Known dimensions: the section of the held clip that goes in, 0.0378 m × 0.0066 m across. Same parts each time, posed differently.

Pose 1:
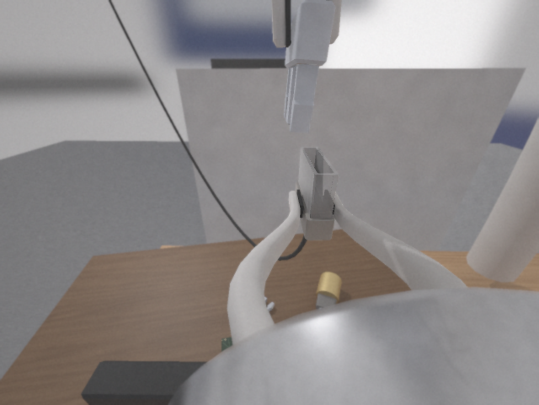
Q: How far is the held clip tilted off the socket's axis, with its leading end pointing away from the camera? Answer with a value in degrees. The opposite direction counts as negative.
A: -1
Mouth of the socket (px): (316, 158)

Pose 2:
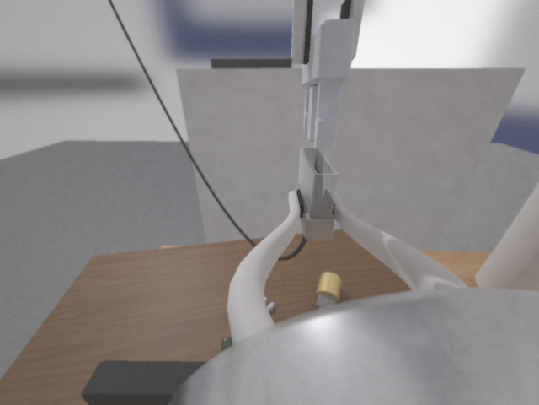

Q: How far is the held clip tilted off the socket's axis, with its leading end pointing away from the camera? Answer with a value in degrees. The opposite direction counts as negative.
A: -4
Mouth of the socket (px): (316, 158)

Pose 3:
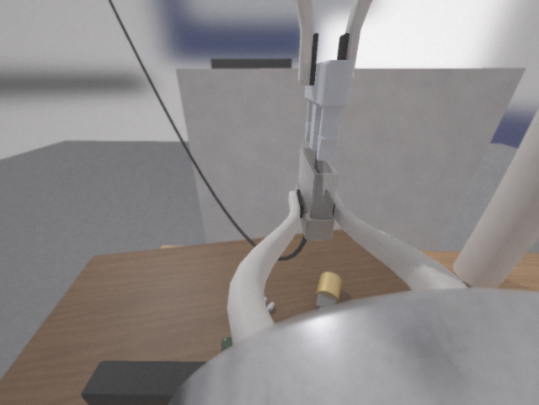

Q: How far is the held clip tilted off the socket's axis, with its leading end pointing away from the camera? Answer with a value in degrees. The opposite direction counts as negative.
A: 0
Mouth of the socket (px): (316, 158)

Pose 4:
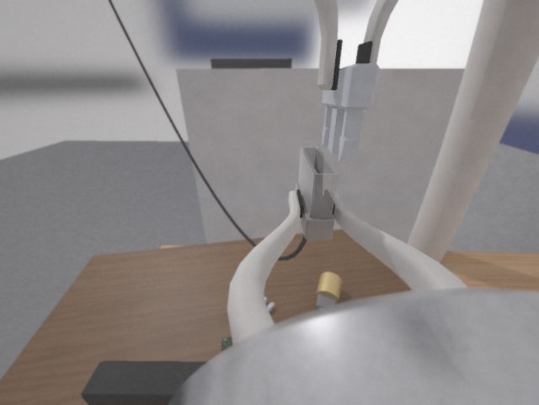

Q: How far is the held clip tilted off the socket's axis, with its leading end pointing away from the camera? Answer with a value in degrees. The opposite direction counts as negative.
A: -3
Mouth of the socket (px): (316, 158)

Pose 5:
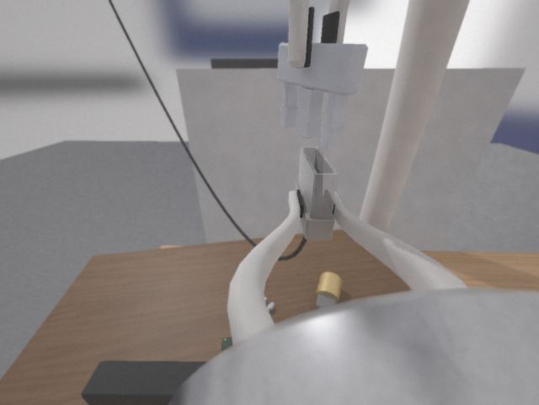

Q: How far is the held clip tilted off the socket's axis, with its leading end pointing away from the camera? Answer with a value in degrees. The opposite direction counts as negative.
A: 6
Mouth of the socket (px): (316, 158)

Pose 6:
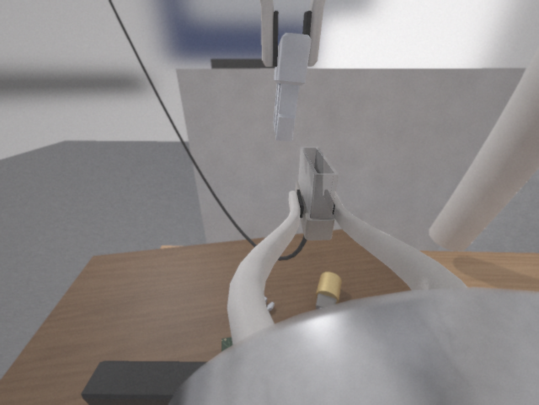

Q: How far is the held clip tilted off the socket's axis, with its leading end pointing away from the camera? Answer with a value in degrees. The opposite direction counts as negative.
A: -1
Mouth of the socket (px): (316, 158)

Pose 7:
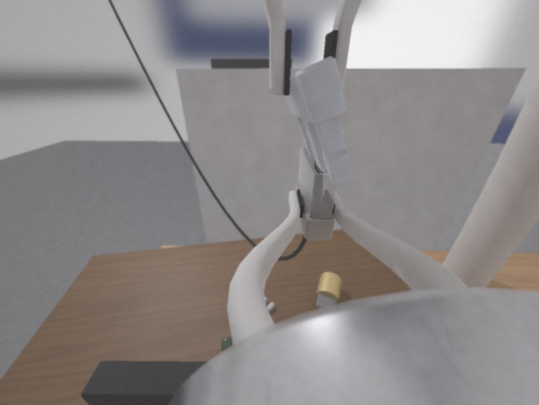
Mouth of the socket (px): (316, 158)

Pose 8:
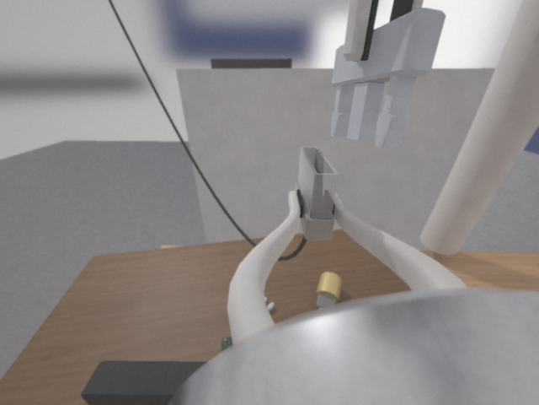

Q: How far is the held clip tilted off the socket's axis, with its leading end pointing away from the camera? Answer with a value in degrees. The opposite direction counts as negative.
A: -7
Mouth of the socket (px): (316, 158)
